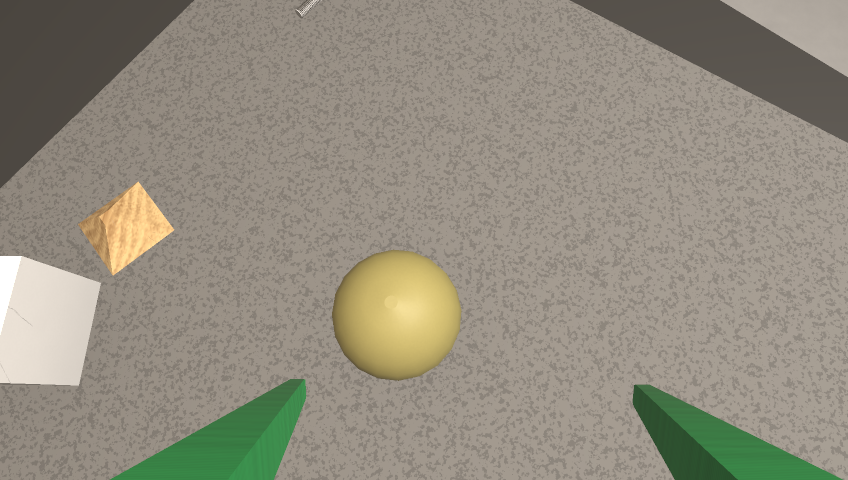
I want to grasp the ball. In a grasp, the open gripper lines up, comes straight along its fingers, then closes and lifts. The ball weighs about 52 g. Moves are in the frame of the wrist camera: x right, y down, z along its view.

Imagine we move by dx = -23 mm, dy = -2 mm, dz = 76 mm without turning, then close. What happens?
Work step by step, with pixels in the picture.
Open fingertips: [294, 326] and [491, 328]
Their height above the table: 44 mm
Way in: clear.
The fingers overlap it by 9 mm from their tips.
They meet a corner or a slope.
That's too steep for friction to hold.
Answer: It slips out of the fingers as they lift.
